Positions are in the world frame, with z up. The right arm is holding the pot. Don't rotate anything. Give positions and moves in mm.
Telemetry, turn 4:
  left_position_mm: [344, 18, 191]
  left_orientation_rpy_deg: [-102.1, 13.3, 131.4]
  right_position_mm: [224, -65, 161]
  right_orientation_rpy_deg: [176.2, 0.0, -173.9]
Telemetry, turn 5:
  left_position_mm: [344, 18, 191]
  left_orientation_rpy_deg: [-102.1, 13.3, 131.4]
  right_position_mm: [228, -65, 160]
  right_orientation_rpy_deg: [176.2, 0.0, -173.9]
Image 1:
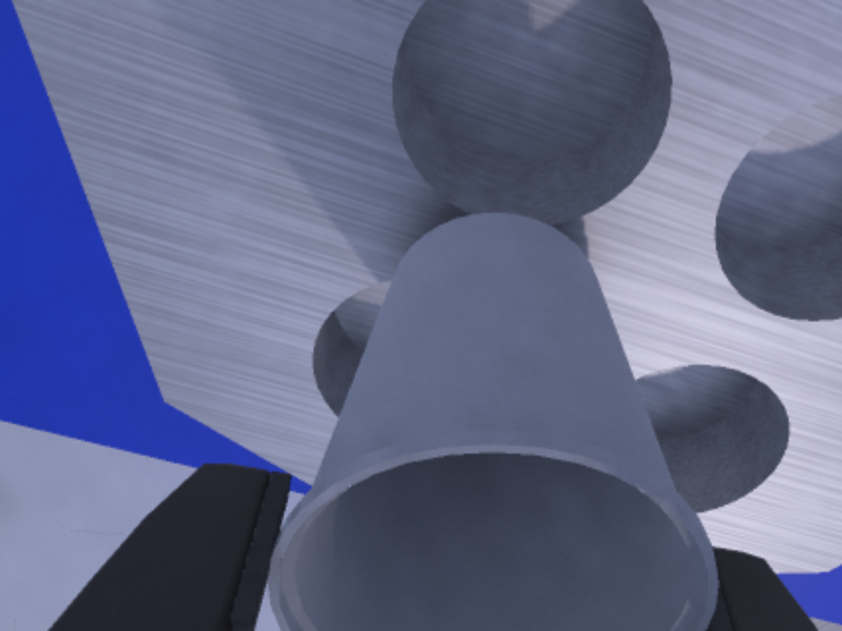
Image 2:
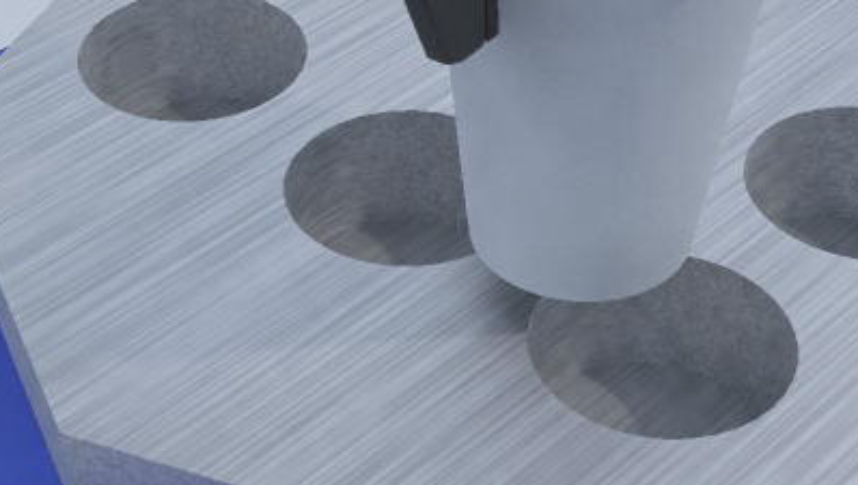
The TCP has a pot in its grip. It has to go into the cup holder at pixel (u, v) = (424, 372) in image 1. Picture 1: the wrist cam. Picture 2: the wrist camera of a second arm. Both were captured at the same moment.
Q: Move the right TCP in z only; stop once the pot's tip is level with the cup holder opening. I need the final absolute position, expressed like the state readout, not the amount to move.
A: [228, -65, 154]

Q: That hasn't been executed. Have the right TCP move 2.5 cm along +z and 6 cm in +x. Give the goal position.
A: [288, -65, 185]
